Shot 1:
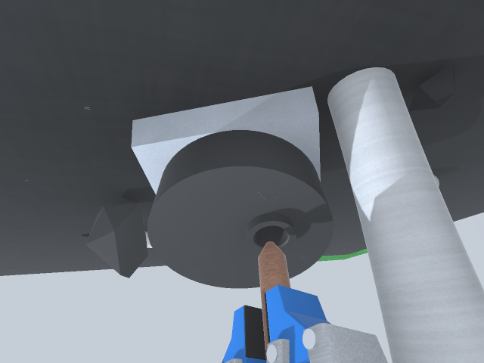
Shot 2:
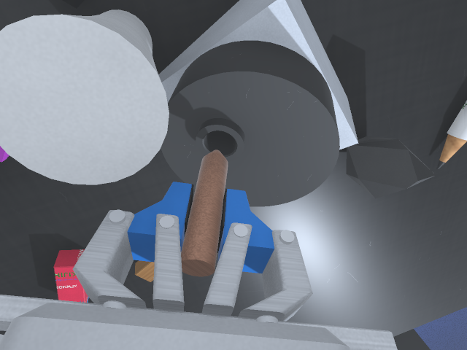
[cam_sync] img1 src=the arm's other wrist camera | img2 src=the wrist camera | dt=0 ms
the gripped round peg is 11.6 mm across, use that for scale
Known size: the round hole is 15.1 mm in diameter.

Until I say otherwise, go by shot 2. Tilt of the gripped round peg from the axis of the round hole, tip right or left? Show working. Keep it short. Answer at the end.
Tip at [216, 152]
50 mm back along its center line: [199, 252]
If it were straight, that would be at [191, 255]
The difference has a component of 7.3 px right
At about 3.02 px/mm, that's 7.3 / 3.02 = 2.4 mm
Its rear end leans asin(2.4 / 50) = 3° that way, so its tip points left
Final answer: left

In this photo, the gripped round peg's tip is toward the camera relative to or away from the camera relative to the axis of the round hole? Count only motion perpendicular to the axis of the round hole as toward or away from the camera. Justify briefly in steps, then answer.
Shot 2: tip at [216, 152], round hole at [219, 144]
Shot 1: tip at [270, 243], round hole at [271, 238]
Let g be the gap along the axis, d the offset away from shot 2's camera, and s the offset to the right in shot 2
s ≈ -0.4 mm
In shot 2 it looks 4.0 mm out along the axis: 0.68 g + 0.73 d = 4.0
In shot 1 it looks 2.3 mm out along the axis: 0.78 g - 0.45 d + 0.44 s = 2.3
Solving: g = 4.1 mm, d = 1.6 mm
Final answer: away

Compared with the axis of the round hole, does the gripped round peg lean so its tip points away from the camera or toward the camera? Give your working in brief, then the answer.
Tip at [216, 152]
50 mm back along its center line: [199, 252]
If it were straight, that would be at [191, 255]
The difference has a component of 3.8 px toward the camera
At about 1.3 px/mm, that's 3.8 / 1.3 = 2.9 mm
Its rear end leans asin(2.9 / 50) = 3° that way, so its tip points away from the camera
Final answer: away
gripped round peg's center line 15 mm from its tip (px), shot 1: [273, 275]
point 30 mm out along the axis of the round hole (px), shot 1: [278, 301]
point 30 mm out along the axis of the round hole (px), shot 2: [207, 195]
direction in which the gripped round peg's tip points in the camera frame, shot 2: [0.07, -0.71, 0.70]
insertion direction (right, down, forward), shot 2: [0.13, -0.74, 0.66]
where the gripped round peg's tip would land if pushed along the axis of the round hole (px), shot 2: [218, 146]
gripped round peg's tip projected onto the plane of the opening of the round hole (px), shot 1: [269, 236]
